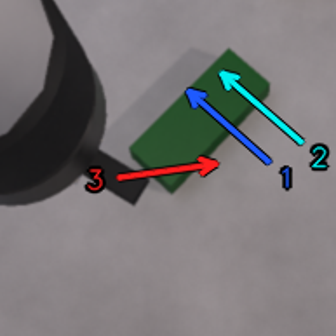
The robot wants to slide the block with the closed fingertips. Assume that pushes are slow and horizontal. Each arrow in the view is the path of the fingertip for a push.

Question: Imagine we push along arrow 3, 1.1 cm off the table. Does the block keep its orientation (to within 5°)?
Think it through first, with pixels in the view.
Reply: The push goes from (119, 177) to (215, 164).
In the view, it goes mostly right.
The center of mass is at (200, 120).
The push's line passes below the center of mass.
Pushing right, below the center of mass, turns it counterclockwise.
Answer: No
